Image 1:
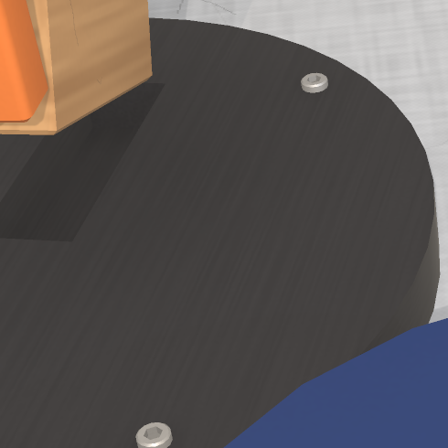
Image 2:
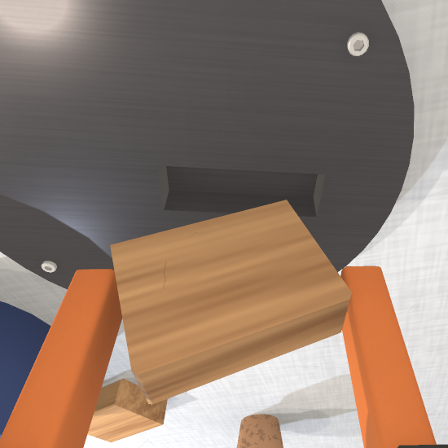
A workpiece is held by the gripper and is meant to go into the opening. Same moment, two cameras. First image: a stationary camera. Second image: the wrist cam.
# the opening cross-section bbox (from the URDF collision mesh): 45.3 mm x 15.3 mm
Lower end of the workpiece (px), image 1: (62, 105)
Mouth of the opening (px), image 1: (77, 155)
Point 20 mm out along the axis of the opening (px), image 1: (50, 47)
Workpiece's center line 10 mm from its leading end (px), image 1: (57, 38)
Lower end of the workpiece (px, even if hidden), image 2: (206, 239)
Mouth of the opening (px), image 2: (242, 192)
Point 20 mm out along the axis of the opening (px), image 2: (239, 242)
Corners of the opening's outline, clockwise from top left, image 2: (157, 165), (325, 174), (316, 216), (163, 210)
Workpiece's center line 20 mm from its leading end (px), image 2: (230, 297)
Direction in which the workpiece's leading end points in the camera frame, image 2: [-0.38, -0.65, 0.65]
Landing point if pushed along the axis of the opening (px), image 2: (211, 203)
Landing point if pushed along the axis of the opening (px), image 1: (83, 187)

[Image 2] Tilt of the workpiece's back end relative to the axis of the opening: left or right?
Right

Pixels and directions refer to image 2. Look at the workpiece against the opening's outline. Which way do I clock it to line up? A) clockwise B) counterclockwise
A

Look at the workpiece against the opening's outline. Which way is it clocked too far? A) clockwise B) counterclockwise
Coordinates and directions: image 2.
B

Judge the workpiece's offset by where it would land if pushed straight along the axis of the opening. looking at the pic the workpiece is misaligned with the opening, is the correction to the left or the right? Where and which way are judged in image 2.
to the right

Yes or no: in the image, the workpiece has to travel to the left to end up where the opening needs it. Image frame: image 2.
No

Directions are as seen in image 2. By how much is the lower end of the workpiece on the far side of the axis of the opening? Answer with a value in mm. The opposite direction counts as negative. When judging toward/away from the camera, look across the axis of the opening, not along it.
+5

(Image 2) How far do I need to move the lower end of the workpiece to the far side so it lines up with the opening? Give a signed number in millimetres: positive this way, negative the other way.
-5
